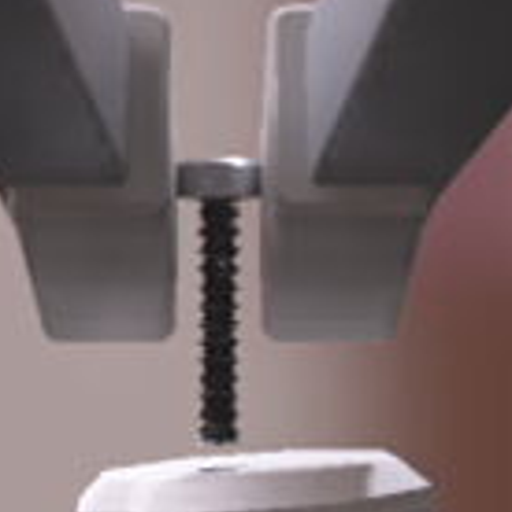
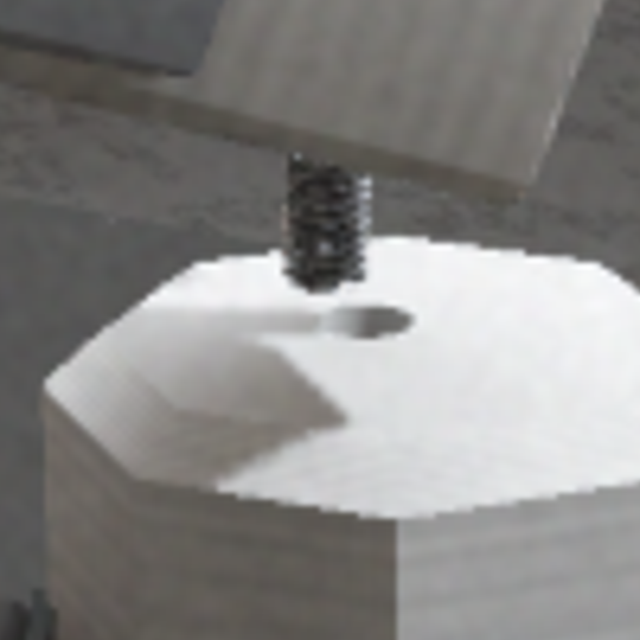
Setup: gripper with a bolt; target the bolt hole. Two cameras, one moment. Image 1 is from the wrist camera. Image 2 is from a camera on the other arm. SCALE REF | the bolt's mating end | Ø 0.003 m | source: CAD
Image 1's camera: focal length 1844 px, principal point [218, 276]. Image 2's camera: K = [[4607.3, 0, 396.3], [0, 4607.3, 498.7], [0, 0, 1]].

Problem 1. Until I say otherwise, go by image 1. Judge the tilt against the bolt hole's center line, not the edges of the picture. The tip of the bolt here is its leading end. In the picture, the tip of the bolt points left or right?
left

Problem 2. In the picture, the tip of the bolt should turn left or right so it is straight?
right

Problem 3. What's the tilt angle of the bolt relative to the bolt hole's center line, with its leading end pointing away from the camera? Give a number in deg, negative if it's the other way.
-1

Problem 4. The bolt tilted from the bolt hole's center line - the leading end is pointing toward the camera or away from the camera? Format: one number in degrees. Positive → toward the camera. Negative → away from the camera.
1

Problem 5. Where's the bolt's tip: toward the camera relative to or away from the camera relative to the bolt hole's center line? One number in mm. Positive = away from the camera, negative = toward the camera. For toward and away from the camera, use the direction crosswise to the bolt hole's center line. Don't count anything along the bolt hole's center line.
-1.3

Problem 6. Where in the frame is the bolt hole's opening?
[223, 467]

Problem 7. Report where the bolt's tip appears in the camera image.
[218, 444]

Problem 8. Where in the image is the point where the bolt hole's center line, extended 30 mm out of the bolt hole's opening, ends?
[189, 12]

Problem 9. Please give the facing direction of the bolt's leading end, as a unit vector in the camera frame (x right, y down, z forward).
[0.00, 1.00, -0.03]

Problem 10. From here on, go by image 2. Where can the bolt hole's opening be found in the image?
[364, 320]

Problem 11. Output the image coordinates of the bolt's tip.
[325, 279]

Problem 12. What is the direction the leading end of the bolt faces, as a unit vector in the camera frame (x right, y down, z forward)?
[-0.03, 0.90, 0.44]

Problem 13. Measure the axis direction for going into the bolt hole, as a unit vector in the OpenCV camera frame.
[0.00, 0.93, 0.38]

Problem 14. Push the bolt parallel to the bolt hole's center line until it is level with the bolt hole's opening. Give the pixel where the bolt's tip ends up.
[325, 323]

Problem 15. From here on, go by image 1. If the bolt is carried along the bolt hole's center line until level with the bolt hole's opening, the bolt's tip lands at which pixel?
[220, 469]
